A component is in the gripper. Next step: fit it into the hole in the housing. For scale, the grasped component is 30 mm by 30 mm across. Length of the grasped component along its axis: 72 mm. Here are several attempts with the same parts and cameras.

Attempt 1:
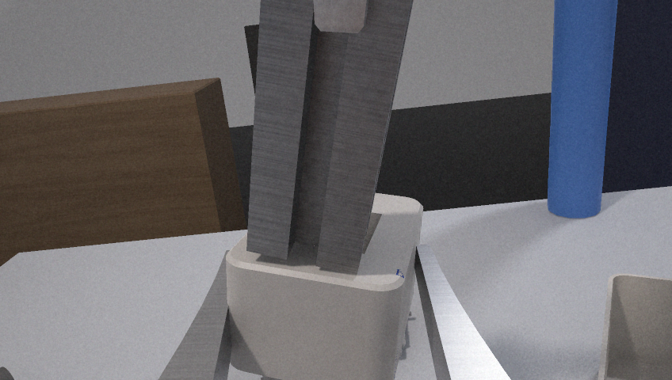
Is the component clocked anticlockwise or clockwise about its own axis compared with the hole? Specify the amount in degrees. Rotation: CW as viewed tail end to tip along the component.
anticlockwise, 4.8°

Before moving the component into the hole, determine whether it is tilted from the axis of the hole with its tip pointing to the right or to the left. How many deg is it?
left, 4.7°

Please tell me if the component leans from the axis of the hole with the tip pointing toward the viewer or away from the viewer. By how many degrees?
away, 10.3°

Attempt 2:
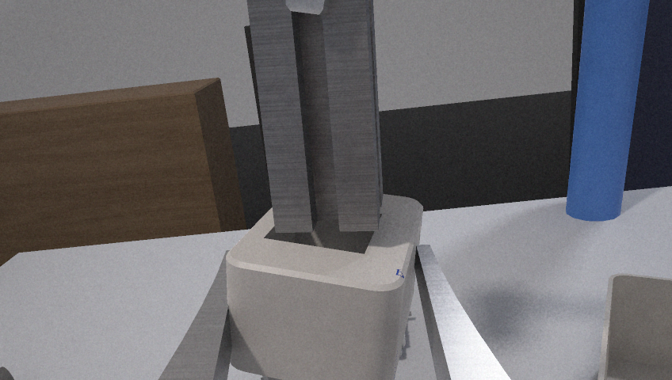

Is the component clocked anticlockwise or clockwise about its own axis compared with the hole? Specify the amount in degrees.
anticlockwise, 6.8°

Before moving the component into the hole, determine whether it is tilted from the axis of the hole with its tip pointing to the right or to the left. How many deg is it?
right, 7.1°

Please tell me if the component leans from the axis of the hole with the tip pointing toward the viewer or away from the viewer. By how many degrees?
toward, 1.9°
